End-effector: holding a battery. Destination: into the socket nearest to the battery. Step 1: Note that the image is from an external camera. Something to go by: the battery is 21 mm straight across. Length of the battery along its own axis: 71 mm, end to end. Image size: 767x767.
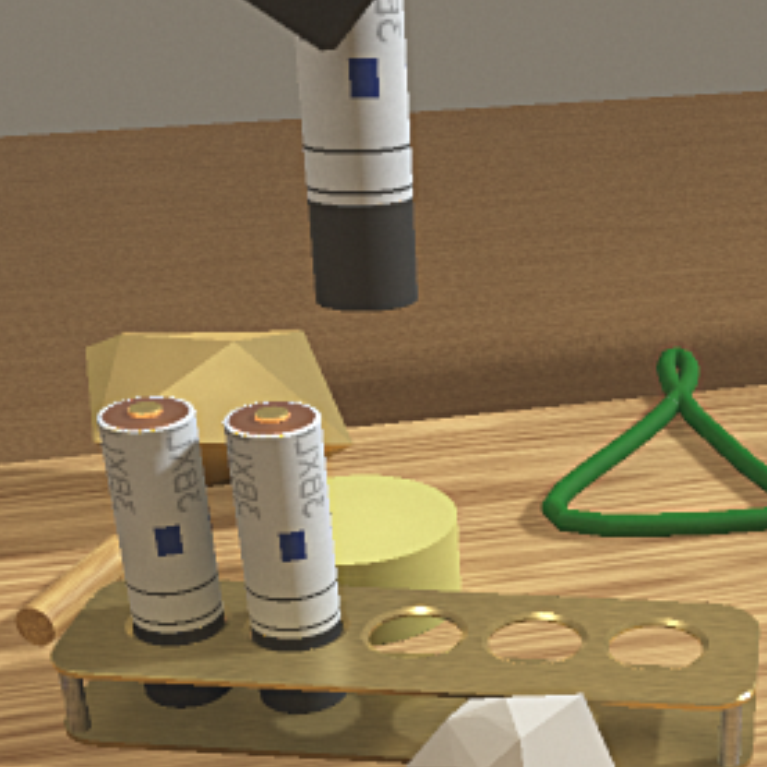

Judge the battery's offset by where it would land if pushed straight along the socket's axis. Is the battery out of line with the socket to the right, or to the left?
left

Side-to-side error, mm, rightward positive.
-4.9 mm

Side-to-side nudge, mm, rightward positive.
4.9 mm

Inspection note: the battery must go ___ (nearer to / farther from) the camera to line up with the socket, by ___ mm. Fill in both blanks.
Farther from, 2.3 mm

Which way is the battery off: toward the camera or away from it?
Toward the camera, 2.3 mm.

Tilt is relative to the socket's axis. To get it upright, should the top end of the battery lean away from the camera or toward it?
toward

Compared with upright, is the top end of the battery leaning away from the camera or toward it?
away

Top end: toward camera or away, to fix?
toward
